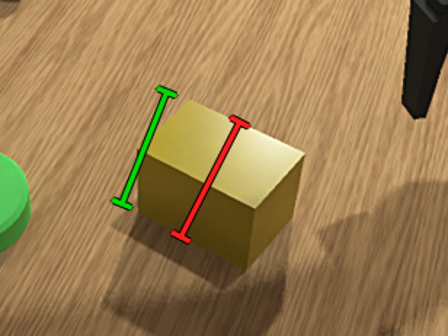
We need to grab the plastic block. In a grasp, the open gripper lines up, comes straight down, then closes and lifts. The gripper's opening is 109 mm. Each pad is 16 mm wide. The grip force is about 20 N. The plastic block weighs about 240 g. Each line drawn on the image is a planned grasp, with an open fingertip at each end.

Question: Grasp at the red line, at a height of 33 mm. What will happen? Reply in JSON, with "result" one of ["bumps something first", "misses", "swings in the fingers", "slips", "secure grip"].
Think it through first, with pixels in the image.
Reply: Open fingertips: (180, 236) and (239, 121)
Way in: clear.
The fingers overlap it by 23 mm from their tips.
Width at the pads: 61 mm
Once gripped, the pads press on it about 15° from head-on.
Weight: about 240 g
Center of mass: (217, 183), 4 mm horizontally from the middle of where it's gripped
The pads can hold that.
Answer: {"result": "secure grip"}
